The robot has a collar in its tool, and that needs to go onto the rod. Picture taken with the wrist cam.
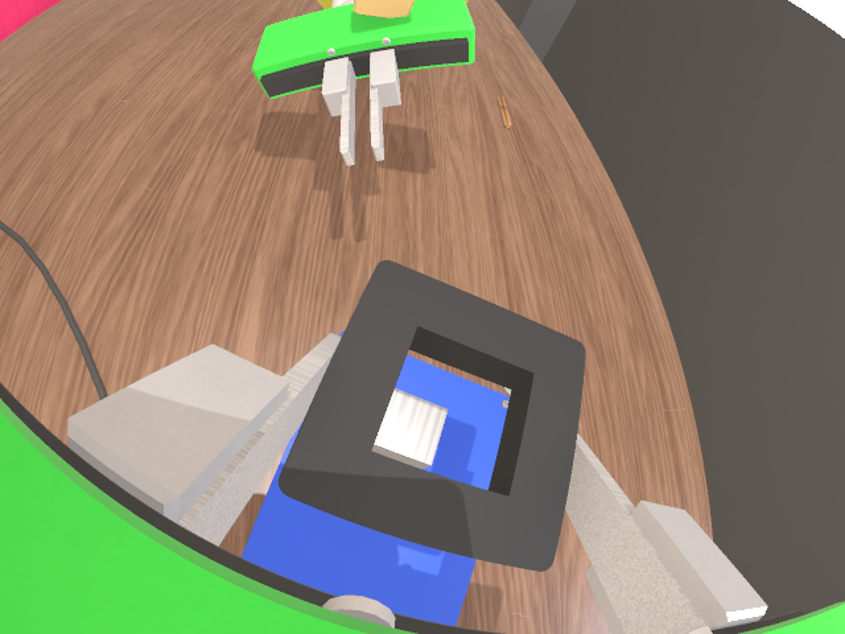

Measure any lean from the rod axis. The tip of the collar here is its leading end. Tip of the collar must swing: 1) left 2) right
1
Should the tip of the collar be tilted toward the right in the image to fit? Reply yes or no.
no
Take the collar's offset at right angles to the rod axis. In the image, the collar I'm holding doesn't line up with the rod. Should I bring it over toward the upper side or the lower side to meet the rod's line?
upper
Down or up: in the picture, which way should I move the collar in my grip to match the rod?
up
